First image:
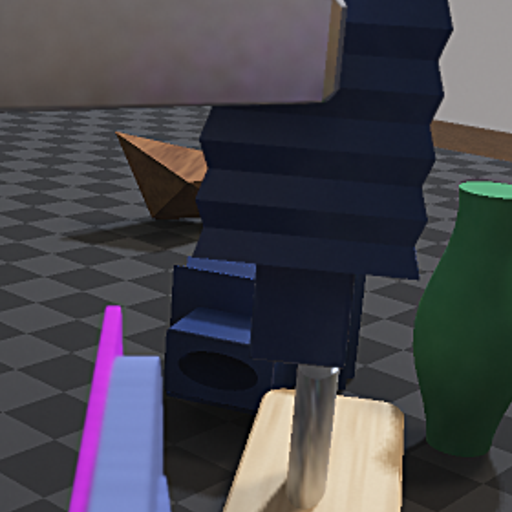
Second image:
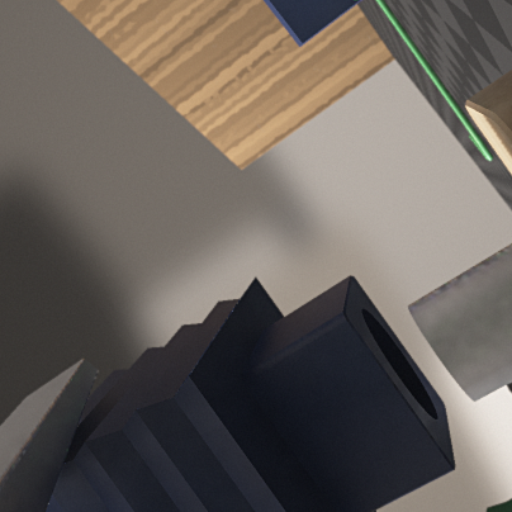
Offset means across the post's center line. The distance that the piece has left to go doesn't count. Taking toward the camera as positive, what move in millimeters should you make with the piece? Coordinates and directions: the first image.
-3.8 mm

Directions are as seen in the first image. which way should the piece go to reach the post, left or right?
right

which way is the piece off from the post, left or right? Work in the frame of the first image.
left

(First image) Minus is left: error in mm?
-4.0 mm

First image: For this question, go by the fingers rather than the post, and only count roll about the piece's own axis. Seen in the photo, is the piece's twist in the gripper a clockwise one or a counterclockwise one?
It's a counterclockwise twist.

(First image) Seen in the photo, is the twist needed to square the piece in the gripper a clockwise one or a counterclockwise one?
It's a clockwise twist.

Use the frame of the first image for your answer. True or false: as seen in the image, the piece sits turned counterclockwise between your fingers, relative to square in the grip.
True

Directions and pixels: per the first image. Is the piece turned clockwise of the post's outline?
No.
